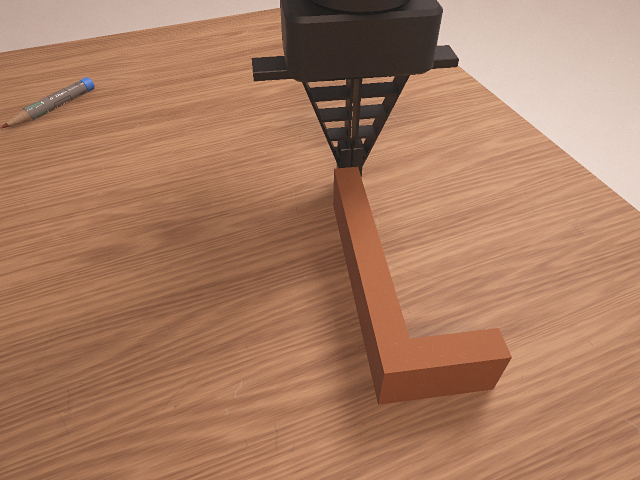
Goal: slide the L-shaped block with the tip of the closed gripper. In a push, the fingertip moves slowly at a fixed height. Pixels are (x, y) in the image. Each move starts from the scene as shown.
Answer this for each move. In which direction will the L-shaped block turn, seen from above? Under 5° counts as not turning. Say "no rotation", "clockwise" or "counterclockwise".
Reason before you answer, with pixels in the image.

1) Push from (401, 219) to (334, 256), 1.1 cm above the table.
Center of mass: (384, 288)
Looking along the push, its line passes 4.1 cm right of the center of mass.
Pushing on the right turns it counterclockwise.
Answer: counterclockwise

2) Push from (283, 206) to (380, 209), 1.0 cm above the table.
Center of mass: (384, 288)
Looking along the push, its line passes 7.5 cm left of the center of mass.
Pushing on the left turns it clockwise.
Answer: clockwise

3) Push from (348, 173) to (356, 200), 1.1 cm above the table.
Center of mass: (384, 288)
The line of the push goes through the center of mass.
That leaves almost no lever to turn it.
Answer: no rotation

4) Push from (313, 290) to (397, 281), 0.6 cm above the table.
Center of mass: (384, 288)
Looking along the push, its line passes 1.2 cm left of the center of mass.
Pushing on the left turns it clockwise.
Answer: clockwise

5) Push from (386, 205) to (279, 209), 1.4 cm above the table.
Center of mass: (384, 288)
Looking along the push, its line passes 7.4 cm right of the center of mass.
Pushing on the right turns it counterclockwise.
Answer: counterclockwise

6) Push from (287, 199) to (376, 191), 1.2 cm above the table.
Center of mass: (384, 288)
Looking along the push, its line passes 9.0 cm left of the center of mass.
Pushing on the left turns it clockwise.
Answer: clockwise
